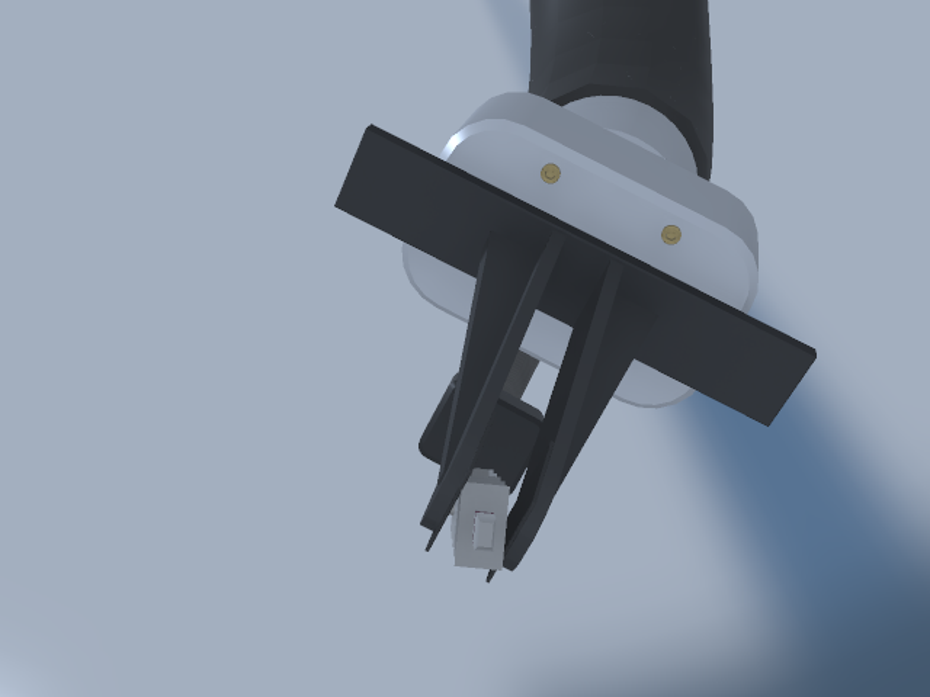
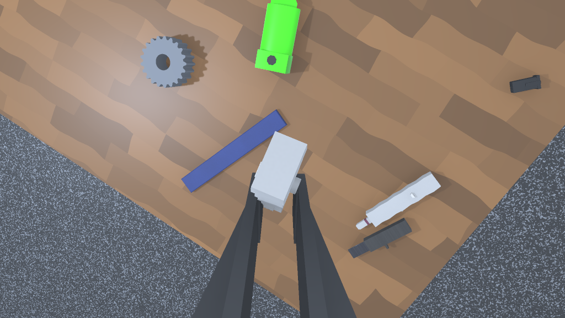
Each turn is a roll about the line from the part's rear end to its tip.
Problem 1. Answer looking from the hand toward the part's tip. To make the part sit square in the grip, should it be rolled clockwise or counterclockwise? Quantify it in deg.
21.4 degrees counterclockwise

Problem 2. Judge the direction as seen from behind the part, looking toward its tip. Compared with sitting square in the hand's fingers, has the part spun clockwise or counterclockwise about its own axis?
clockwise
